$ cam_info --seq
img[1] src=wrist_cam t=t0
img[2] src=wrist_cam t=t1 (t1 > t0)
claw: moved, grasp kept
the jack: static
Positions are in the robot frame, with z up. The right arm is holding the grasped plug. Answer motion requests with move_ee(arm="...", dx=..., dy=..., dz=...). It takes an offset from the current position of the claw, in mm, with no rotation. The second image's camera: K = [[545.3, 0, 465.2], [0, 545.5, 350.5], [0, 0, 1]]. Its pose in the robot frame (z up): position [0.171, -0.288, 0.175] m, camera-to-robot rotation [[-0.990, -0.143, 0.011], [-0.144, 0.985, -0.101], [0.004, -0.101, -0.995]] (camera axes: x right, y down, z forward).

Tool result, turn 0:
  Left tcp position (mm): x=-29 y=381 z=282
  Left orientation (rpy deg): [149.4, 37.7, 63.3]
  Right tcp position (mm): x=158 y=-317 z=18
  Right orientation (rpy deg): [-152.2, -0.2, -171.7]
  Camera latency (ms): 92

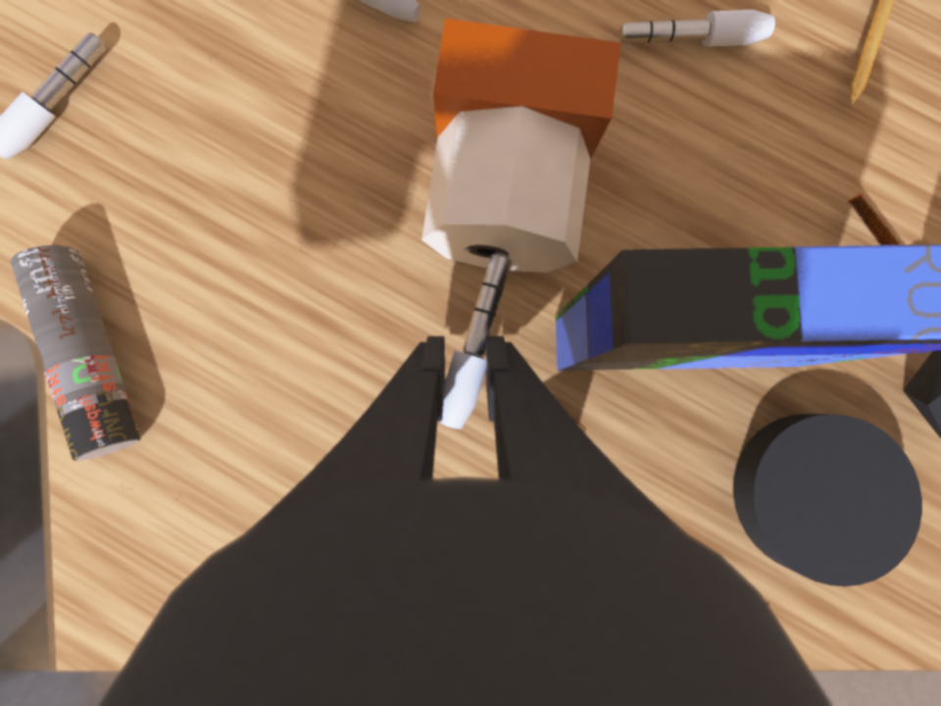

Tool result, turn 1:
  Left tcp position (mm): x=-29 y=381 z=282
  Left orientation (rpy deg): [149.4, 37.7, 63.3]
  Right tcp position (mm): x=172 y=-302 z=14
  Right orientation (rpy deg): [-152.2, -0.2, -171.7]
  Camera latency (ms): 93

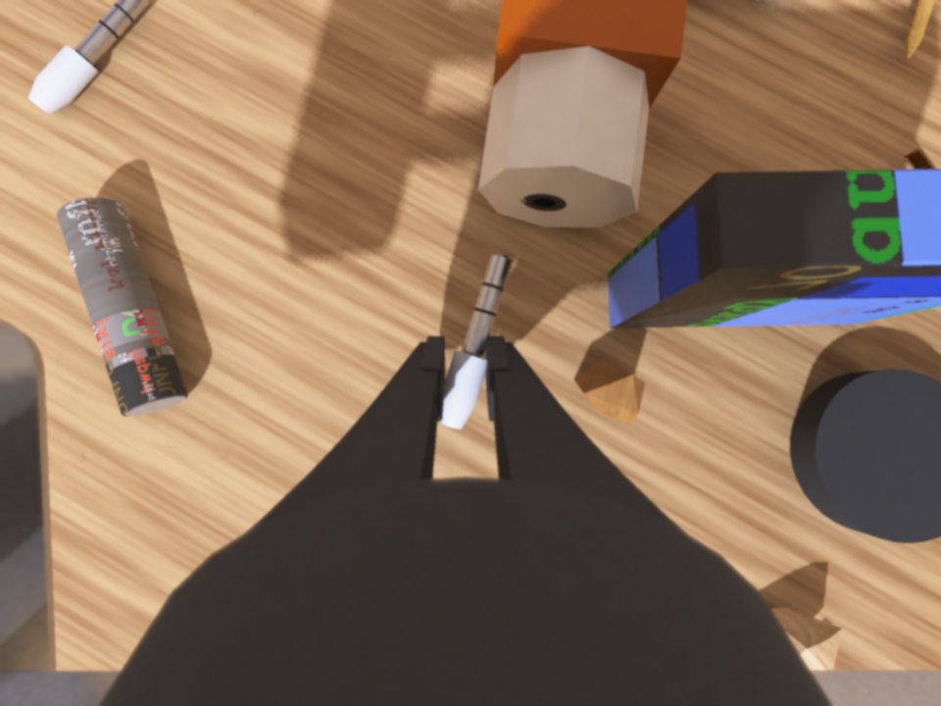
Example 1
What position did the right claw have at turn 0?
x=158 y=-317 z=18
